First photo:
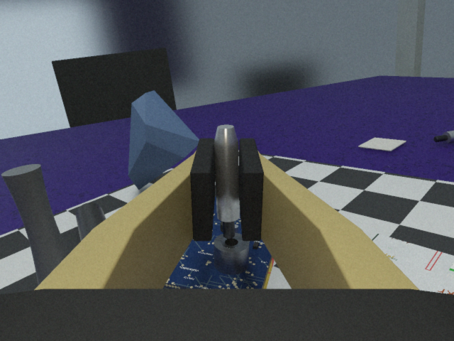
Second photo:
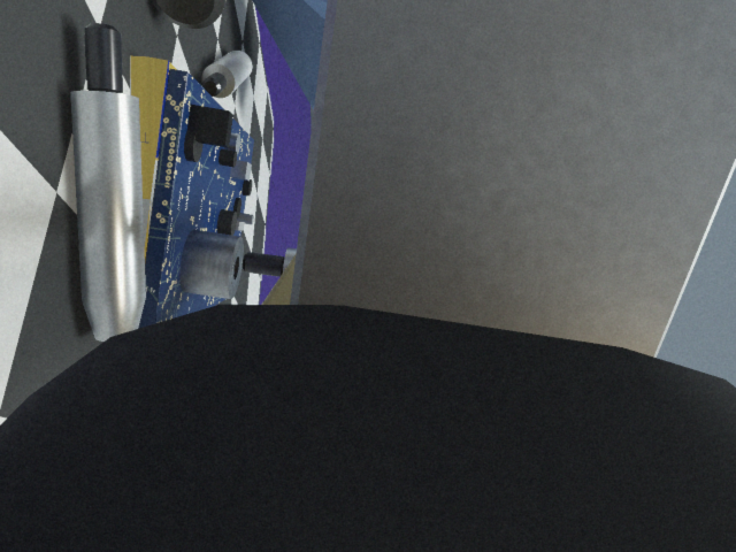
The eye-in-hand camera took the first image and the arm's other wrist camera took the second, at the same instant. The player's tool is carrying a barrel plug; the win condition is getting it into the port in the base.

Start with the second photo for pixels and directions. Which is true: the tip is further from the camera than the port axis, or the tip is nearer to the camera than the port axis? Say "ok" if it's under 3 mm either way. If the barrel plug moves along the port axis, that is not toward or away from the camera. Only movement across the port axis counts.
ok
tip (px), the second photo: [243, 261]
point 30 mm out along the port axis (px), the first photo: [231, 182]
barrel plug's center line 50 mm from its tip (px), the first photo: [225, 133]
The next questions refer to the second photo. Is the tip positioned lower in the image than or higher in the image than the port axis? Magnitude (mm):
higher, 2 mm
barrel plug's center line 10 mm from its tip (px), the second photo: [281, 266]
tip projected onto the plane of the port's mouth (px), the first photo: [229, 239]
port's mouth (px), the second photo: [236, 268]
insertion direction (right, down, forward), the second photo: [-0.99, -0.15, -0.06]
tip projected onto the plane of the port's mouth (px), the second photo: [238, 260]
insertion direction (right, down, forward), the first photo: [0.00, 0.93, 0.37]
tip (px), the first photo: [229, 236]
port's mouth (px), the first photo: [231, 242]
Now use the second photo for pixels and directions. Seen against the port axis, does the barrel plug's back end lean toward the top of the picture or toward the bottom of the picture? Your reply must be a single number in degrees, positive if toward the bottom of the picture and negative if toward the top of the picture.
-1.5
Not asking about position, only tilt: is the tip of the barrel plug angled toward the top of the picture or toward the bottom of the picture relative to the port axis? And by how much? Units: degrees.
down, 1.5 deg
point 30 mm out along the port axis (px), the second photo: [350, 285]
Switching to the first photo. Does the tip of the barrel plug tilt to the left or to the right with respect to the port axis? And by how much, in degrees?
right, 1.7 deg
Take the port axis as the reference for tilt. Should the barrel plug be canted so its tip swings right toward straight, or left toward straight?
Left
